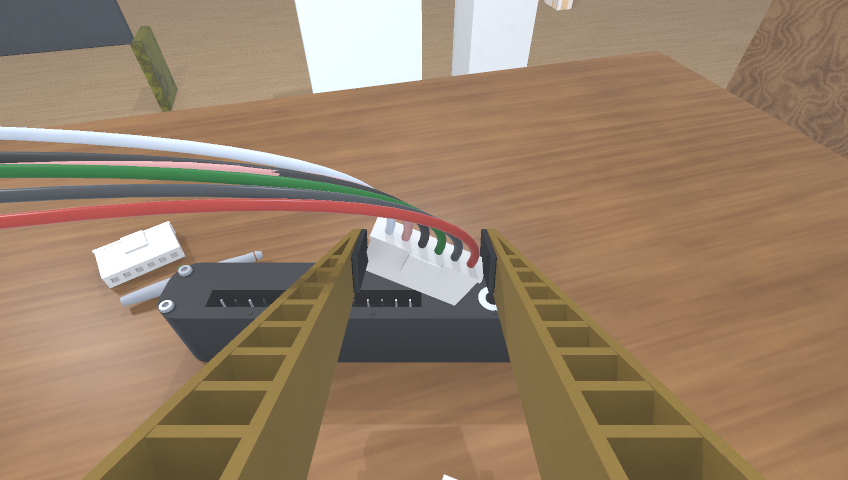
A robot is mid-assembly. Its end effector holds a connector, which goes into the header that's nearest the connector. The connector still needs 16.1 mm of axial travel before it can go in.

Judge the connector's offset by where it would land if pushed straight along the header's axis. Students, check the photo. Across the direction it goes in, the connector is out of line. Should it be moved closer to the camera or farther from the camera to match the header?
Farther

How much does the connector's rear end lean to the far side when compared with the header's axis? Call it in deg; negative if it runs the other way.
-16.9

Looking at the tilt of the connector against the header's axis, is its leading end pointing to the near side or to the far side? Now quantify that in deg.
16.9° to the far side

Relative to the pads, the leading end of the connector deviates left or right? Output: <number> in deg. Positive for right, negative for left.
-16.2

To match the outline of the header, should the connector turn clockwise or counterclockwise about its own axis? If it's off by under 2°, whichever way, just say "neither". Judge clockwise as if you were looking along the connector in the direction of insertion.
Counterclockwise

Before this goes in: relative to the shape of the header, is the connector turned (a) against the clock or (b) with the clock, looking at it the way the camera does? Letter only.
b

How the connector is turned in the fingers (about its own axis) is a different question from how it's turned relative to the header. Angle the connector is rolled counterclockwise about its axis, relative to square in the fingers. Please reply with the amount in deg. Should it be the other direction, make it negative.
-16.4

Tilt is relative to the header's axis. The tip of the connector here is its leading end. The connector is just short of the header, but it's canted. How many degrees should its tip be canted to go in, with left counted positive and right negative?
-14.3°
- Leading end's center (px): [411, 278]
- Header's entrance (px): [374, 298]
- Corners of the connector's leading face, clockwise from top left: [368, 250], [459, 287], [454, 305], [360, 268]
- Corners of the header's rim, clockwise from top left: [329, 289], [421, 289], [421, 307], [325, 307]
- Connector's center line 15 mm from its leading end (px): [421, 261]
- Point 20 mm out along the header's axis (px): [370, 267]
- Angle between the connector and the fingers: 54.1°
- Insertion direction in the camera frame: [0.00, 0.70, 0.71]
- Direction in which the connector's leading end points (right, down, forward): [-0.28, 0.48, 0.83]
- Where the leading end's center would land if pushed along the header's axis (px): [411, 302]
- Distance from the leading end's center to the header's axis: 16 mm
